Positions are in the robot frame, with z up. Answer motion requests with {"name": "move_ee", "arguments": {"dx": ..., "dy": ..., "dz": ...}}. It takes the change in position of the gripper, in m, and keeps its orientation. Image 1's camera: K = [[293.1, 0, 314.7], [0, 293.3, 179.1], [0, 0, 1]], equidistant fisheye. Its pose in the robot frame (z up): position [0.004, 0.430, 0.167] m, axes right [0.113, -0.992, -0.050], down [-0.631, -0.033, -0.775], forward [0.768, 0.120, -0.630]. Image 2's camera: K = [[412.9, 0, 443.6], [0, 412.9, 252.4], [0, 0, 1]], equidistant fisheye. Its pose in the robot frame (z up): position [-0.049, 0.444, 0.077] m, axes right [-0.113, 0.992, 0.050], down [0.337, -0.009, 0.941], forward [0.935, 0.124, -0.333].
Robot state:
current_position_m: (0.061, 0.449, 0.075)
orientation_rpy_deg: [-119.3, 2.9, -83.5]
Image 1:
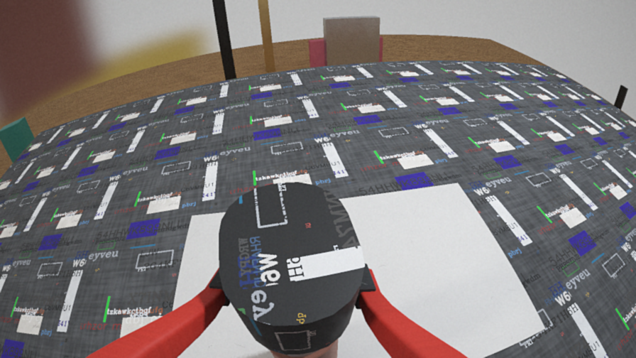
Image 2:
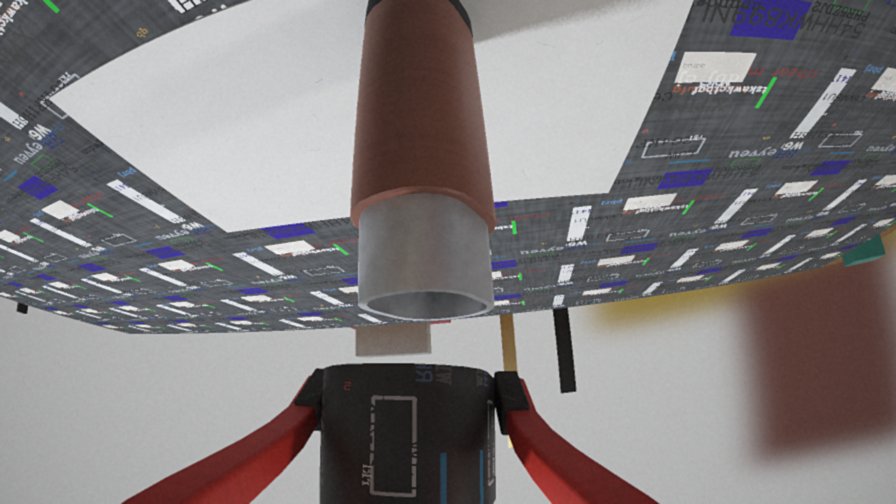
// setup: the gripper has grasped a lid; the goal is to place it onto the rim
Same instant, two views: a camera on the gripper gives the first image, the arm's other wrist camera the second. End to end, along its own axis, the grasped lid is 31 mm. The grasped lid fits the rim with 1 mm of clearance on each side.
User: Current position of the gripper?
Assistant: (0.061, 0.449, 0.075)
